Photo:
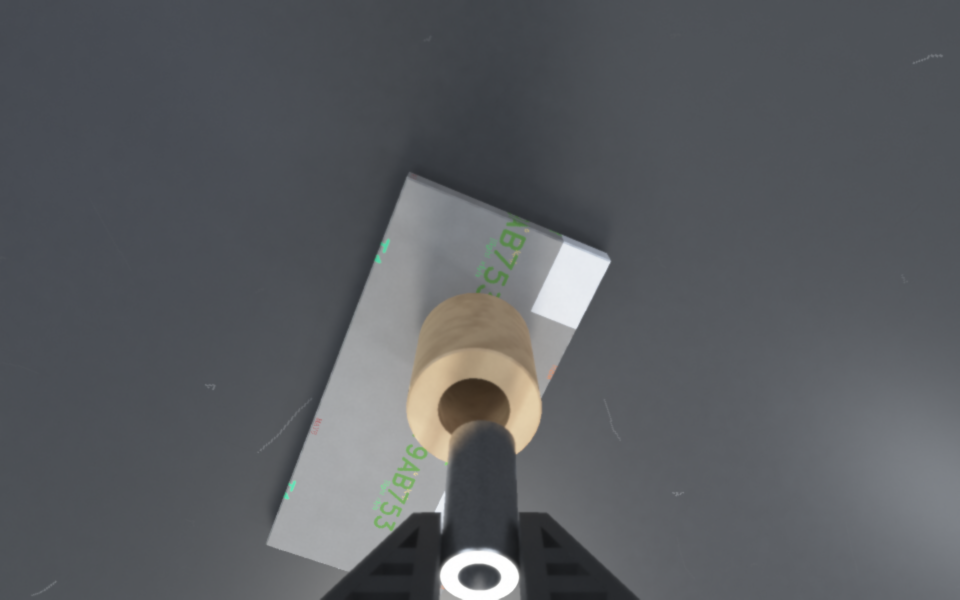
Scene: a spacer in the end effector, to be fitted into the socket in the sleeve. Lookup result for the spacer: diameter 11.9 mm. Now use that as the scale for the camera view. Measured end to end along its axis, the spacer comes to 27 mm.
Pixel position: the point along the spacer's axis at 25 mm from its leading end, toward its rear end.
(479, 564)

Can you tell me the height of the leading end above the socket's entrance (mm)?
6.6 mm

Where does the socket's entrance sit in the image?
(474, 410)

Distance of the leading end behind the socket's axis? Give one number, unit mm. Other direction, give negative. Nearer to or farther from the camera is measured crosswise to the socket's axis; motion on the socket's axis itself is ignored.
+3.4

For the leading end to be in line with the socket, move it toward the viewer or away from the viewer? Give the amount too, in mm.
Toward, 3.4 mm

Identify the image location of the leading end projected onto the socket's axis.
(473, 429)

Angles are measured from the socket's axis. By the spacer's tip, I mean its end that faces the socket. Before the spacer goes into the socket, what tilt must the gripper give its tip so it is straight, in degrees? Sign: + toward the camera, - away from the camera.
-11°

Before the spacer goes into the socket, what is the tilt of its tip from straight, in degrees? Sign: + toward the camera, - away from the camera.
+11°

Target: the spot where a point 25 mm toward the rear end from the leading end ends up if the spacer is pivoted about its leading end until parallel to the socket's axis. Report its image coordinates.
(483, 539)

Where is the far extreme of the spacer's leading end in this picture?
(482, 469)

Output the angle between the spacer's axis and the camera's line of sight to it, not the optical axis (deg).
44°

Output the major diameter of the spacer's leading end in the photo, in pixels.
67 px

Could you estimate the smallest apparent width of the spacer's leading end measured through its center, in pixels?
49 px

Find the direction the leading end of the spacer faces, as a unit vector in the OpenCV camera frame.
[0.02, -0.53, 0.85]

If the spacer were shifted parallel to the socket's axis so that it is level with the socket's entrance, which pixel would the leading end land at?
(481, 426)

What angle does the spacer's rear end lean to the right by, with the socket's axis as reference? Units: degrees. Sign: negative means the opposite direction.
-1

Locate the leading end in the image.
(482, 445)

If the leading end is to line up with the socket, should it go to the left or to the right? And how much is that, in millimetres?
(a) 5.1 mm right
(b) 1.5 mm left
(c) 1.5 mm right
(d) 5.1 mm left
b

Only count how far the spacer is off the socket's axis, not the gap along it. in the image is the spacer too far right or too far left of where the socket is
too far right

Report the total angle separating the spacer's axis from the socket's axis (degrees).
11°
